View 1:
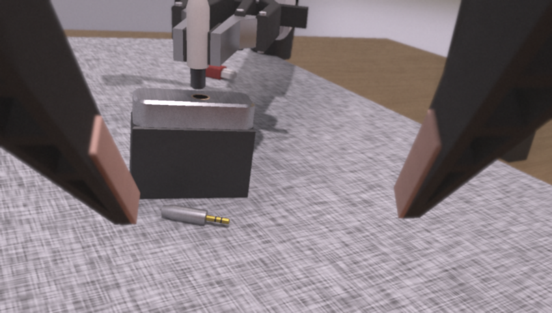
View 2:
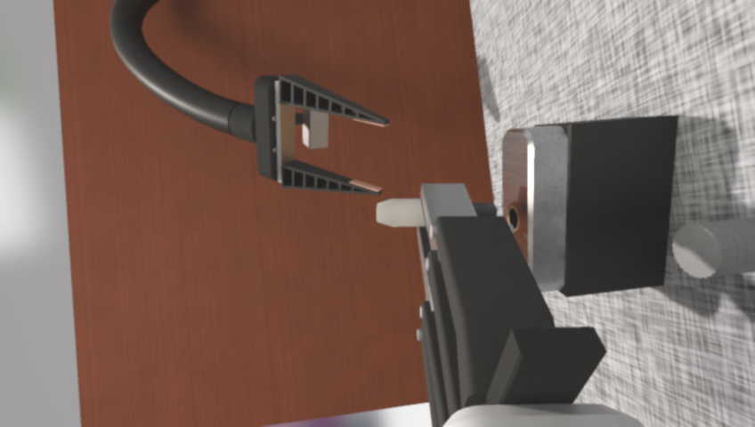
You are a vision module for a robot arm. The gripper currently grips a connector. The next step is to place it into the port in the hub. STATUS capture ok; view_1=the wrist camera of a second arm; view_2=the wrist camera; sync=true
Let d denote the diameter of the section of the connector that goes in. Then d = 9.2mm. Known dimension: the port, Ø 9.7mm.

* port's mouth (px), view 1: (200, 96)
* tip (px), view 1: (198, 87)
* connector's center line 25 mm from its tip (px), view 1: (197, 47)
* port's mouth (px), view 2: (513, 218)
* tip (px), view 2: (494, 212)
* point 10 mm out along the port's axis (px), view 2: (492, 220)
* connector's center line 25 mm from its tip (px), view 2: (441, 212)
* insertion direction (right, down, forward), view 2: [0.99, -0.10, 0.08]
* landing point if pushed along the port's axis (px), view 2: (509, 210)
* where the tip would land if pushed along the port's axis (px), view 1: (197, 98)
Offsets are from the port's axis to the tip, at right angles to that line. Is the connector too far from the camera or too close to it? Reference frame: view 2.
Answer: Too far from the camera, by 3.6 mm.
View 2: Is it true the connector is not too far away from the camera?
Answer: No
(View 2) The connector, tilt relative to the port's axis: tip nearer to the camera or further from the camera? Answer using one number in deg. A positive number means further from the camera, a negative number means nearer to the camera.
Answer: -3
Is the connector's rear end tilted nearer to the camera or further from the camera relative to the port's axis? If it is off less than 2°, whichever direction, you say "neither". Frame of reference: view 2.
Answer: further
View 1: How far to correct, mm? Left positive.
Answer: -2.0 mm
